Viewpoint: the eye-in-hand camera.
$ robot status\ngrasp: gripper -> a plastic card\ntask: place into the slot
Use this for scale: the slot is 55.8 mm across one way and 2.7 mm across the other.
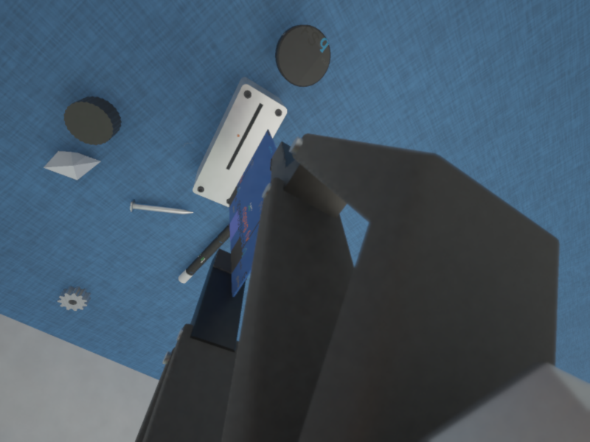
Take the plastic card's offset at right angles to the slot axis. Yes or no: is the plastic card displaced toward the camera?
No

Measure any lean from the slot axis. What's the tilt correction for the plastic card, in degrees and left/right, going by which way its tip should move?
1.6° right

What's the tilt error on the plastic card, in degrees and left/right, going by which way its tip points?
1.6° left

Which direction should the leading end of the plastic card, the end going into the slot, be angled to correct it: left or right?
right
